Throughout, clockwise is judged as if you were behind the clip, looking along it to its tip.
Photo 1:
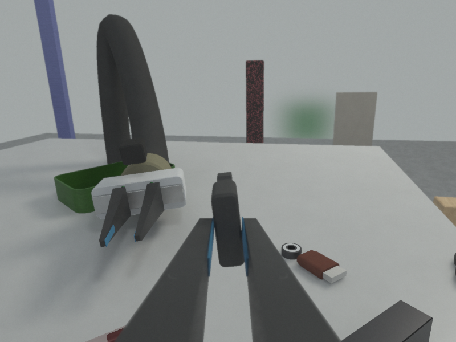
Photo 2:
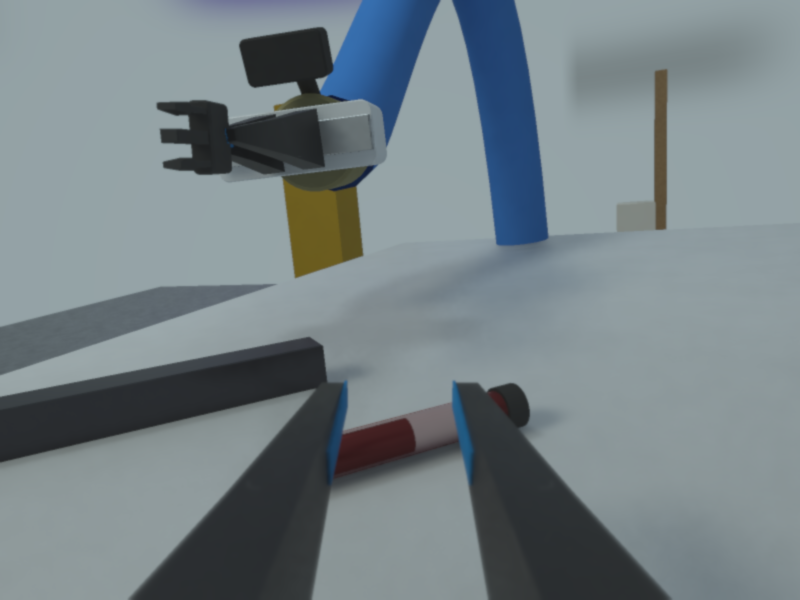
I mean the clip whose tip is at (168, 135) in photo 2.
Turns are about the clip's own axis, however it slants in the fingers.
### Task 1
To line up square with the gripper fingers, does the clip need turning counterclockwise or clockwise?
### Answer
clockwise

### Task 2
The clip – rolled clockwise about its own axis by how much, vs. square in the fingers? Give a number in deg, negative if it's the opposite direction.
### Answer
-6.3
